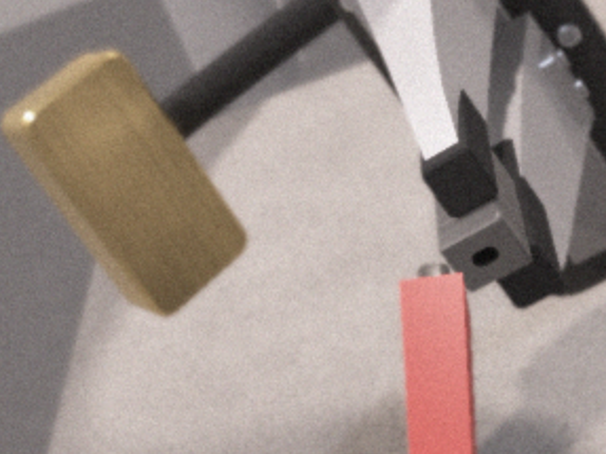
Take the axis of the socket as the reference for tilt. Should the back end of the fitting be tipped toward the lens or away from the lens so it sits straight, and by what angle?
Toward the lens, 6°

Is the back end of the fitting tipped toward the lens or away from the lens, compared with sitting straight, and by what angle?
Away from the lens, 6°

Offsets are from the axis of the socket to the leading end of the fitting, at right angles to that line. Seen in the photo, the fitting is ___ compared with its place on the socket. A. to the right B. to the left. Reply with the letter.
B

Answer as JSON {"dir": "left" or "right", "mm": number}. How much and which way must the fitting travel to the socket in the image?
{"dir": "right", "mm": 6.6}

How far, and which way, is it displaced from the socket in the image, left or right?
6.6 mm left

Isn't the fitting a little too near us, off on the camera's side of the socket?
Yes

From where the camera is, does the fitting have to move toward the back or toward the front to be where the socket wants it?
back

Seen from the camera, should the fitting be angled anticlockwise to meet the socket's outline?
Yes
